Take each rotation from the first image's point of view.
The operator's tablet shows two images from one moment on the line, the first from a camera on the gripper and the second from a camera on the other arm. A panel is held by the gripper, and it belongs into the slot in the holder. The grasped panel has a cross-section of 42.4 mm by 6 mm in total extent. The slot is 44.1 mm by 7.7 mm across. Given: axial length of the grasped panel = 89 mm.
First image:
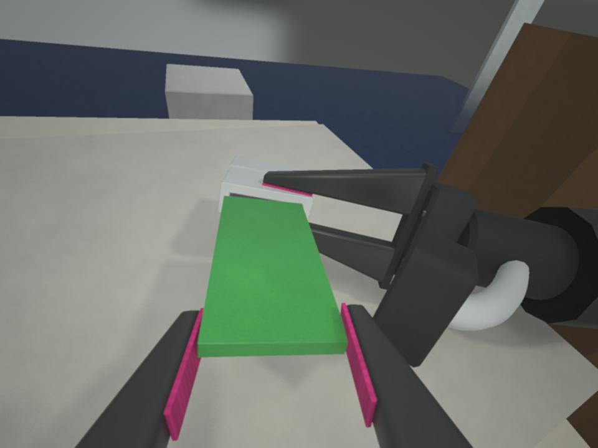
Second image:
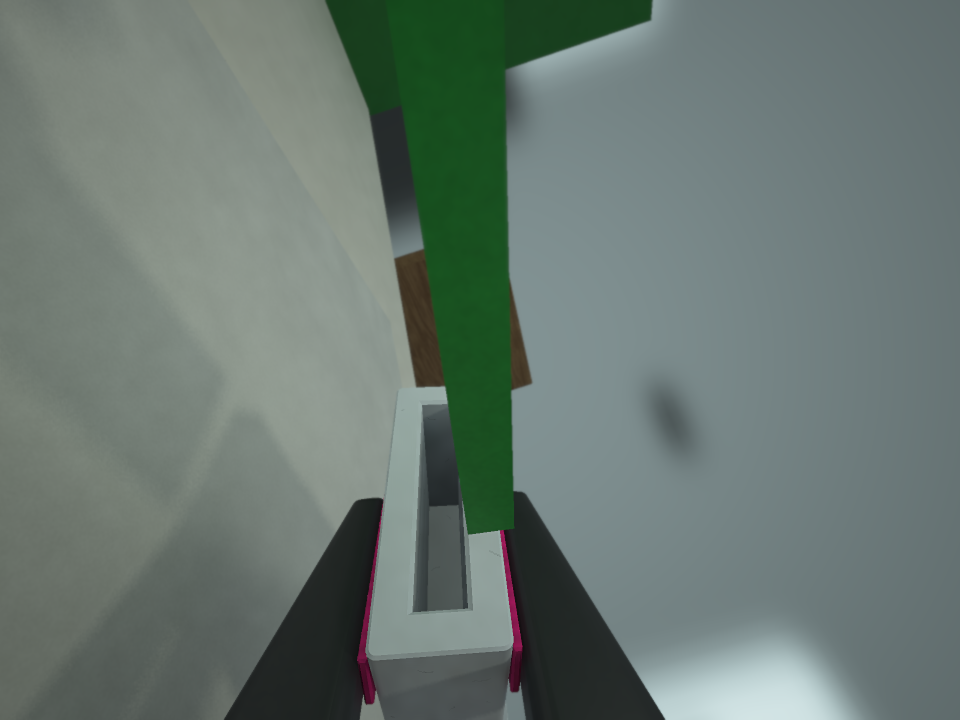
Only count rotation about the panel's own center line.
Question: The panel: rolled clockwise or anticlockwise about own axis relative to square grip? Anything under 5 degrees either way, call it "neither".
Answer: Clockwise
